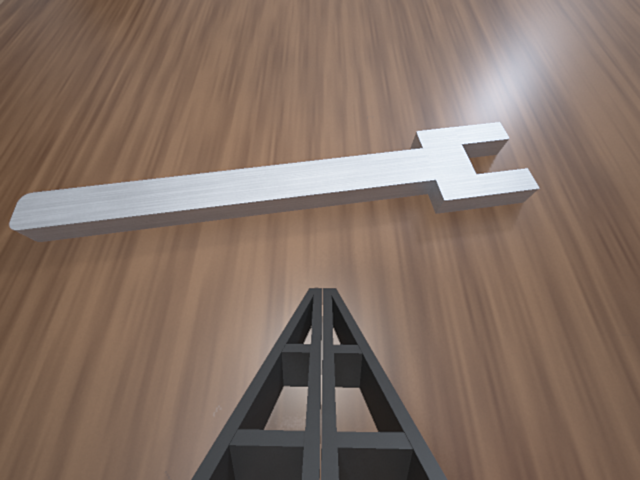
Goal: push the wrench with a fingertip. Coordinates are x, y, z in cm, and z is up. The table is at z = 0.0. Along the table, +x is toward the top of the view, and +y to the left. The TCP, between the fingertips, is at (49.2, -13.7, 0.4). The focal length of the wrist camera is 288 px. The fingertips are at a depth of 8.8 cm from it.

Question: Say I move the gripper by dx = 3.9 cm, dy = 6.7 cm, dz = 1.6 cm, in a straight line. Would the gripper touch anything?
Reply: No

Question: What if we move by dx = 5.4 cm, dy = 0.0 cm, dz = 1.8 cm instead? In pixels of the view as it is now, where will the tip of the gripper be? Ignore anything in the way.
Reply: (322, 126)
